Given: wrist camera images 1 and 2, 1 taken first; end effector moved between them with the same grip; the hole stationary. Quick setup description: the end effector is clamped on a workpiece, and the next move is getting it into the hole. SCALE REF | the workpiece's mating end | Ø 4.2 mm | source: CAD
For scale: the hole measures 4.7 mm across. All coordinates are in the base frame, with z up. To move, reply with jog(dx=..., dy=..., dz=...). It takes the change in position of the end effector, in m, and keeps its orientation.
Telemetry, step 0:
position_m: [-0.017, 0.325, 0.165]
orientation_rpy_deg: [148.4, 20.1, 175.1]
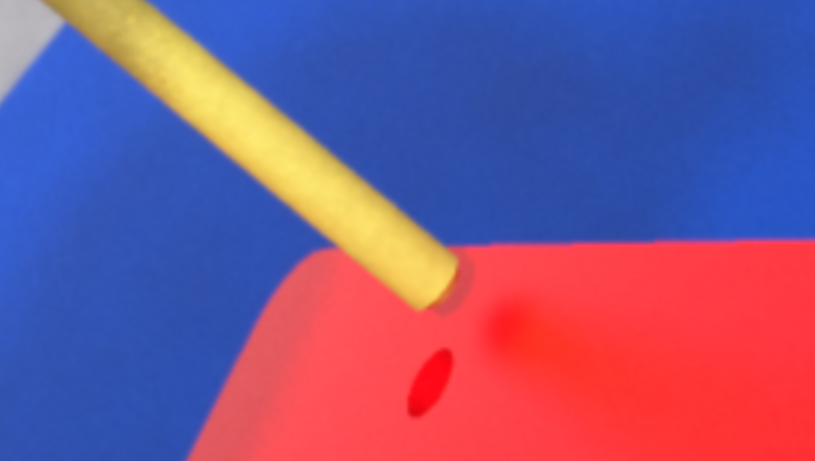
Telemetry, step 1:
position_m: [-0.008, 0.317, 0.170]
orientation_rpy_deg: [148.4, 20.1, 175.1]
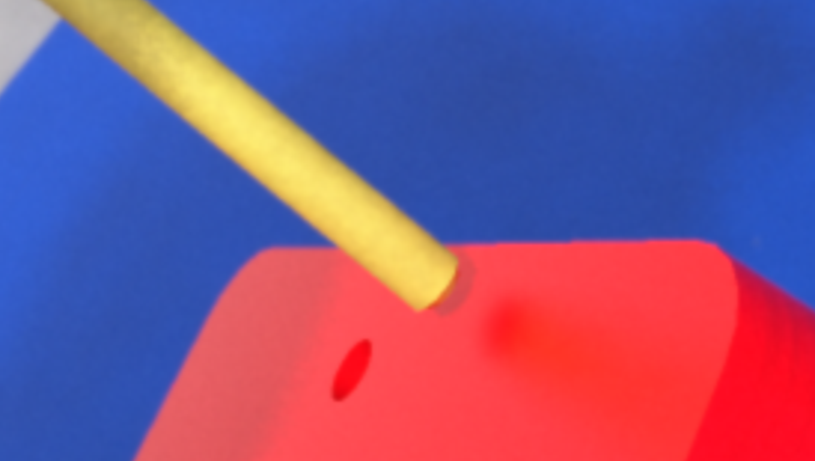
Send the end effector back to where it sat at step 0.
jog(dx=-0.009, dy=0.008, dz=-0.005)
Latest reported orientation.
[148.4, 20.1, 175.1]
